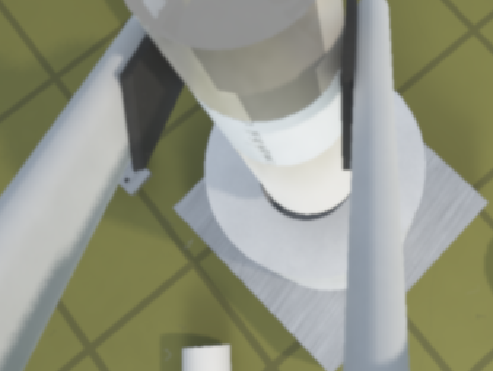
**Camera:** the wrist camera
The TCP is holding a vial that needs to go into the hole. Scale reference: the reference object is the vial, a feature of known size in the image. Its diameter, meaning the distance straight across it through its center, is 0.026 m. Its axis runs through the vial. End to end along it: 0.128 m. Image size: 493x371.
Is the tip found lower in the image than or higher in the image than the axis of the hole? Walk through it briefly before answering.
Tip at (309, 164), hole at (306, 171)
Gap along the axis ≈ 17.1 mm
Pushed straight in, it lands at (314, 175)
Its miss has a component of 4.7 px toward the bottom of the picture
Scale that way ≈ 3.5 px/mm
Offset = 4.7 / 3.5 = 1.3 mm
=> lower
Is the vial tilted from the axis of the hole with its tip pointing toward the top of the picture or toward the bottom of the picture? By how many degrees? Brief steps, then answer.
Tip at (309, 164)
50 mm back along its center line: (290, 116)
If it were straight, that would be at (292, 119)
The difference has a component of 3.6 px toward the top of the picture
At about 4.74 px/mm, that's 3.6 / 4.74 = 0.8 mm
Its rear end leans asin(0.8 / 50) = 1° that way, so its tip points toward the bottom of the picture
=> down, 1°
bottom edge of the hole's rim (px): (306, 220)
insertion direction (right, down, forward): [0.03, 0.31, 0.95]
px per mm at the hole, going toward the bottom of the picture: 3.5
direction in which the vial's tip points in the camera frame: [0.04, 0.33, 0.94]
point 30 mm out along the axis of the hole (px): (297, 149)
